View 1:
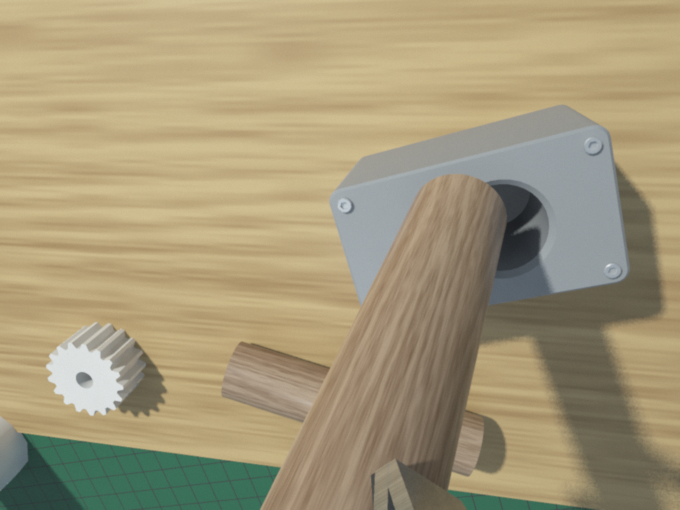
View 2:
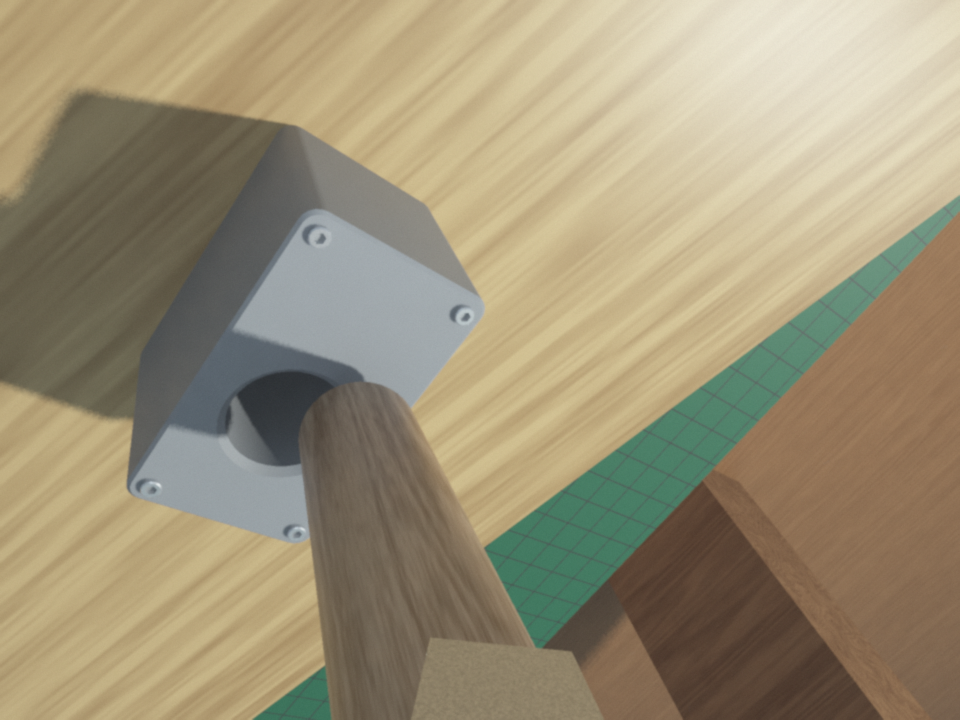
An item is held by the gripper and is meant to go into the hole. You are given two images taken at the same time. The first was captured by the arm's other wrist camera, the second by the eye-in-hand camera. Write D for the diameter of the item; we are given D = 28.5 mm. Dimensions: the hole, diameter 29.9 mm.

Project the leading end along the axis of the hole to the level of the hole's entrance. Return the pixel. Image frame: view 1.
(458, 205)

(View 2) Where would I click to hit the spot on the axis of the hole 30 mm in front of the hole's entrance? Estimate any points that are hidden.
(300, 509)

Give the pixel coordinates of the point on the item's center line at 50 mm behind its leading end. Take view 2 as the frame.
(391, 541)

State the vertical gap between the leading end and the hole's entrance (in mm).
12.0 mm

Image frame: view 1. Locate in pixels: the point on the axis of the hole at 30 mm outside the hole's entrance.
(509, 264)

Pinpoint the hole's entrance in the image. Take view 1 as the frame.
(501, 230)

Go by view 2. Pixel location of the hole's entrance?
(287, 425)

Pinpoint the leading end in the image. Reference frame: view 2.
(359, 438)

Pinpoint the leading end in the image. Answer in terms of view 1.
(458, 216)

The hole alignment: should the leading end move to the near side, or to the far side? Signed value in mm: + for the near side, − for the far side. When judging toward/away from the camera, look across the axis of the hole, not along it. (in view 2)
-1.3

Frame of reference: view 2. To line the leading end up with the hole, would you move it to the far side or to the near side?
Far side

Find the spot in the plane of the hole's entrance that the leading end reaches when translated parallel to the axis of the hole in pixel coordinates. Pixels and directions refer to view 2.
(351, 408)

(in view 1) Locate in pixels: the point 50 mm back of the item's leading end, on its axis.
(420, 322)

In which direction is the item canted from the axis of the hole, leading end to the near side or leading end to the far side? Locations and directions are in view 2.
Far side

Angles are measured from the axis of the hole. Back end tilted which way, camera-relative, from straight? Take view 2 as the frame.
Toward the camera.

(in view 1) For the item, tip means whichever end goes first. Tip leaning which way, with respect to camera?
Toward the camera.

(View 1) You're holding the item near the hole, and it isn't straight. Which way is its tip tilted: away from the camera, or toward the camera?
toward
